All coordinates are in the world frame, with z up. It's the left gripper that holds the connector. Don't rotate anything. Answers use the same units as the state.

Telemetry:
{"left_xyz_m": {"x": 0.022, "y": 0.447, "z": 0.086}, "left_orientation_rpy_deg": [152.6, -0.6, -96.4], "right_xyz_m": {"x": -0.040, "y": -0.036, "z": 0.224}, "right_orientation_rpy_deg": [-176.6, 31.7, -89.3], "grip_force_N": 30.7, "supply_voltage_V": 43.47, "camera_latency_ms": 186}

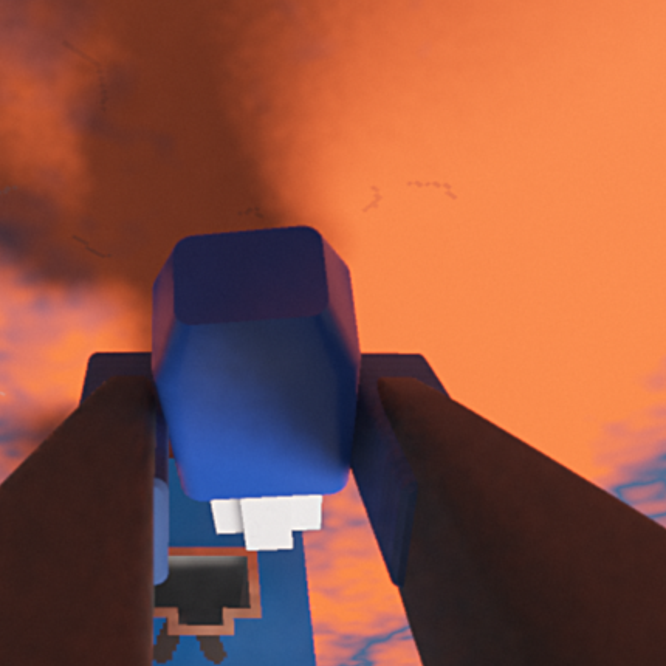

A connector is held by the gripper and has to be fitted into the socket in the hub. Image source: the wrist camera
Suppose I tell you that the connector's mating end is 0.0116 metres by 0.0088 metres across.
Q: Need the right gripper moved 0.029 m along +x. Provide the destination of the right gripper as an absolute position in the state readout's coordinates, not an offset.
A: {"x": -0.011, "y": -0.036, "z": 0.224}
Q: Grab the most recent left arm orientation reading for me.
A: [152.6, -0.6, -96.4]
